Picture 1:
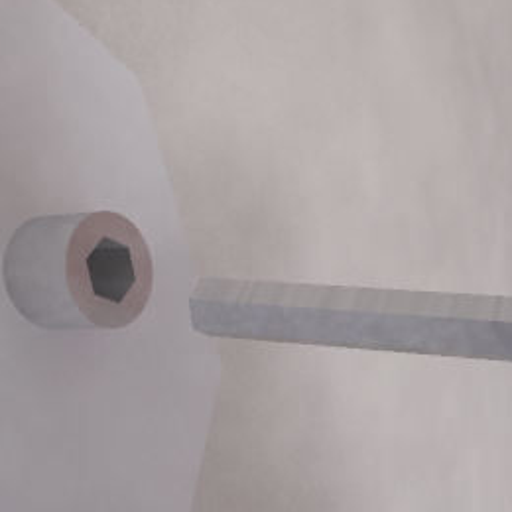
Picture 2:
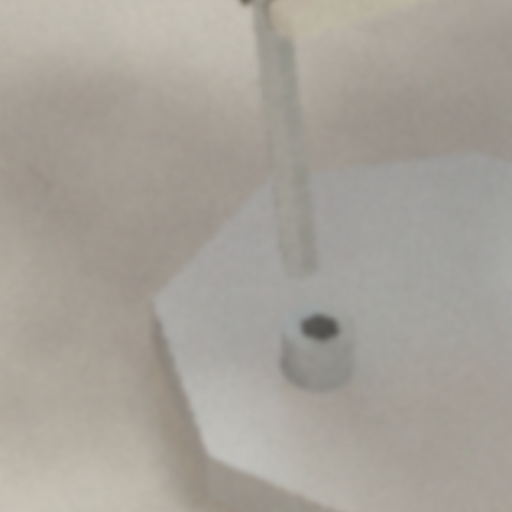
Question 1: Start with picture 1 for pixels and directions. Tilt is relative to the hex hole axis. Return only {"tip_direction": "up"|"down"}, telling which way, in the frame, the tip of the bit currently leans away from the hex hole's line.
{"tip_direction": "up"}
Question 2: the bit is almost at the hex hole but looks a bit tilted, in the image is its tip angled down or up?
its tip is angled up.
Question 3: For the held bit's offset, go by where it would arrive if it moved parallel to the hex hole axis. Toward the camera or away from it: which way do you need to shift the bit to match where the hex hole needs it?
Toward
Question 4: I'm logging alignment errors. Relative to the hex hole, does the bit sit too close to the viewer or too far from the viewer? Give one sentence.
It sits too far from the viewer.
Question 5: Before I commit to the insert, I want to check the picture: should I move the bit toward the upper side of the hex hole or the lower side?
Move it toward the upper side in the picture.
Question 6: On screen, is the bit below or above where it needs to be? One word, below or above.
below
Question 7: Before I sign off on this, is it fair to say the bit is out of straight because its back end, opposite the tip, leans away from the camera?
Yes
